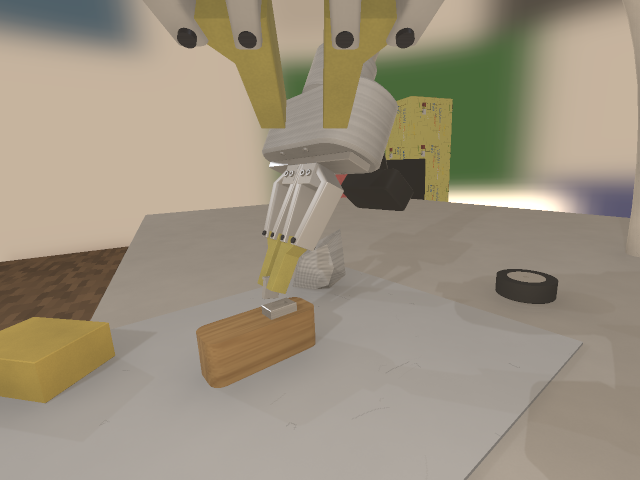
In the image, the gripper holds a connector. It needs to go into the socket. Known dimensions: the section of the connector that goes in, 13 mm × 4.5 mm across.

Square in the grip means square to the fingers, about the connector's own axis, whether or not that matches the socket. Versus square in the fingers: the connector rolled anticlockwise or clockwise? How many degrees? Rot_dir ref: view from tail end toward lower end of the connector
Hard to tell from this view: probably between 13° clockwise and 15° anticlockwise. A closer look or another angle would help.

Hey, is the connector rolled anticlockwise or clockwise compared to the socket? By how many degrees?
Can't tell exactly from this view: somewhere between 6° clockwise and 23° anticlockwise. A closer look or another angle would help.

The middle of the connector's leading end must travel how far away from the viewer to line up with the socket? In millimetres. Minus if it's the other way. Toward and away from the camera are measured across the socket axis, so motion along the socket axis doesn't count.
-9.8

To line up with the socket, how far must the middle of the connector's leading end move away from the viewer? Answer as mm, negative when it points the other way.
-9.8

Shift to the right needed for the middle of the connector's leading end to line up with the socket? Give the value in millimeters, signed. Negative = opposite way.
+6.5

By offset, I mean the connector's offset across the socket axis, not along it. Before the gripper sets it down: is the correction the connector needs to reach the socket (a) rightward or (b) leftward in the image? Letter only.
a

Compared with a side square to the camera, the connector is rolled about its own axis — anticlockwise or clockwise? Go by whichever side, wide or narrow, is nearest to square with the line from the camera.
anticlockwise

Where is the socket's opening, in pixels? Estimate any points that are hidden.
(279, 303)

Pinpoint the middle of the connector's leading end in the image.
(270, 297)

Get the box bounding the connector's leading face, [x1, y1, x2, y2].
[261, 296, 278, 299]

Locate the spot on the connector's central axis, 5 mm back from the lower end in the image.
(270, 291)

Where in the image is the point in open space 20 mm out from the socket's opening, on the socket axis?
(277, 279)

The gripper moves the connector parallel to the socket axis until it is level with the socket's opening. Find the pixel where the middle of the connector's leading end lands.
(270, 299)
